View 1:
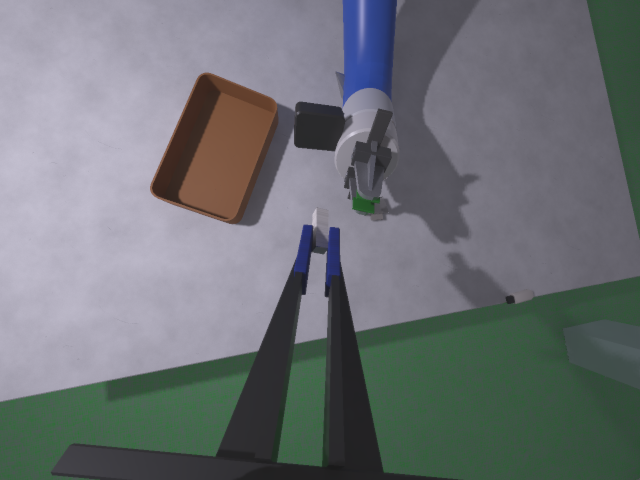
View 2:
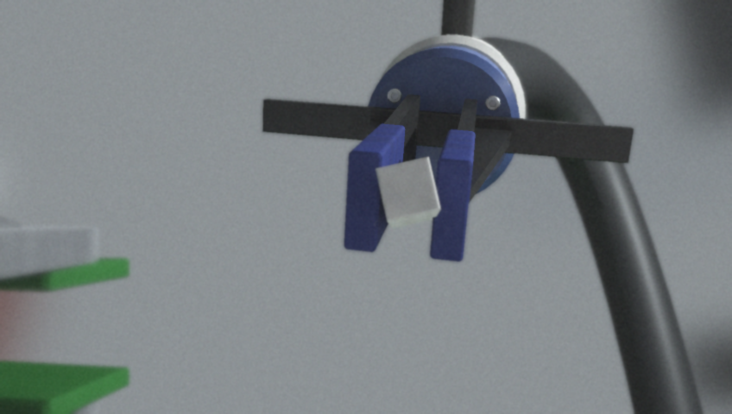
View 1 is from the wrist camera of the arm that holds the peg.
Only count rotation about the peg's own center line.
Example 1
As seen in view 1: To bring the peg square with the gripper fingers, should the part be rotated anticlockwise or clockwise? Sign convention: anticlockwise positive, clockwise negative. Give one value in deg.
19
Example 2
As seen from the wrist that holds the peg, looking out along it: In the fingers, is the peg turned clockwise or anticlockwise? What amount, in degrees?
19 deg clockwise
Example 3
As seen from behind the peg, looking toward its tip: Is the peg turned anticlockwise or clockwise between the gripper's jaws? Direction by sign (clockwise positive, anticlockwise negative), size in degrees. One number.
19
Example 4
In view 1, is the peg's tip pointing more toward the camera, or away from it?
Away
